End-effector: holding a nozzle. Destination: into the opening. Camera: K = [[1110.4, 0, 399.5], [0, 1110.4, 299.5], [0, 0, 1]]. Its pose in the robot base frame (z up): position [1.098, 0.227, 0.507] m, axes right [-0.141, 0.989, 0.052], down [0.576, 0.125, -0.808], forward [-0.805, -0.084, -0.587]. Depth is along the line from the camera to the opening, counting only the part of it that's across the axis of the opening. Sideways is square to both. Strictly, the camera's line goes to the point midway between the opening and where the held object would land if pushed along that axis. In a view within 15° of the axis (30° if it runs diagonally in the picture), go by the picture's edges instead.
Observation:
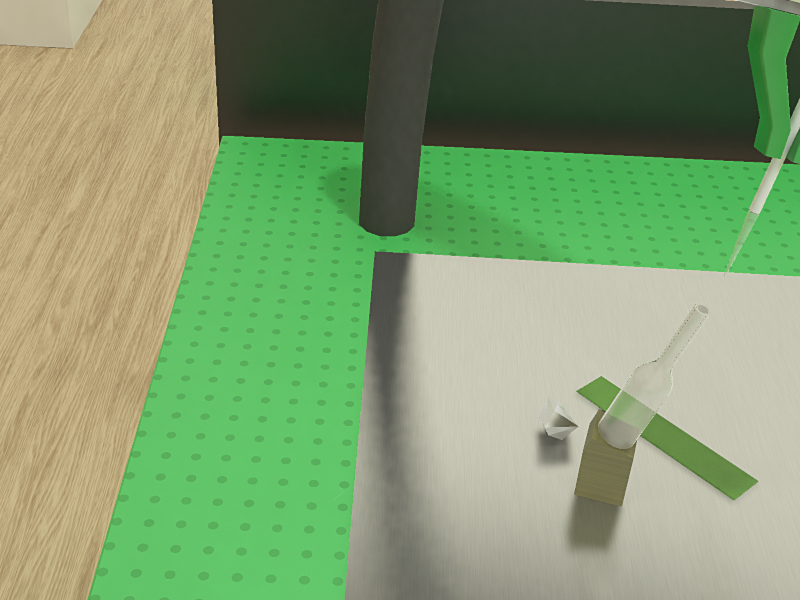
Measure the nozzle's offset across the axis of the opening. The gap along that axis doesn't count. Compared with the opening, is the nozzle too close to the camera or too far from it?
Too far

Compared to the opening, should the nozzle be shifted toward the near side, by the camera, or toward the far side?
Toward the near side, 5.6 mm.

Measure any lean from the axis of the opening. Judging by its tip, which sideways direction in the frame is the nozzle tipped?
Right

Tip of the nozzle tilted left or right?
Right

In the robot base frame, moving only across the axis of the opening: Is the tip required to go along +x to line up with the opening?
yes

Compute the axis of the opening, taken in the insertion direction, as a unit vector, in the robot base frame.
[-0.04, -0.28, -0.96]

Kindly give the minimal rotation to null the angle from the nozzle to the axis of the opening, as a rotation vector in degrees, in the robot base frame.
[-8, 5, -1]

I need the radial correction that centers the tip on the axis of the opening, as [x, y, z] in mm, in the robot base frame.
[5.5, -1.5, 0.2]
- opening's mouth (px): (702, 309)
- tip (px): (724, 276)
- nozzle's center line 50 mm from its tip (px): (759, 200)
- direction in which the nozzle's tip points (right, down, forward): [-0.21, 0.80, 0.56]
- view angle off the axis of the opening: 59°
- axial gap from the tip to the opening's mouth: 21.9 mm
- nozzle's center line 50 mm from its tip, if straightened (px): (772, 207)
